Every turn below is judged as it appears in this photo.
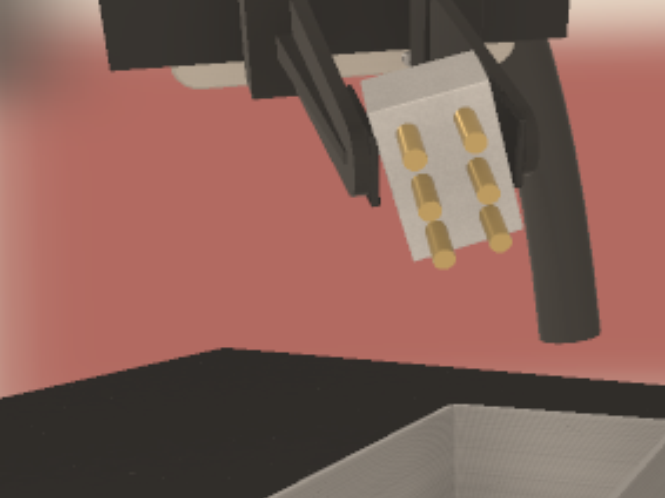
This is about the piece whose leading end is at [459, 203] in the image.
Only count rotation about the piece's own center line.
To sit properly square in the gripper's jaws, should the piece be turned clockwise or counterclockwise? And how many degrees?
14° clockwise
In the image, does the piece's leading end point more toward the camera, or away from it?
toward
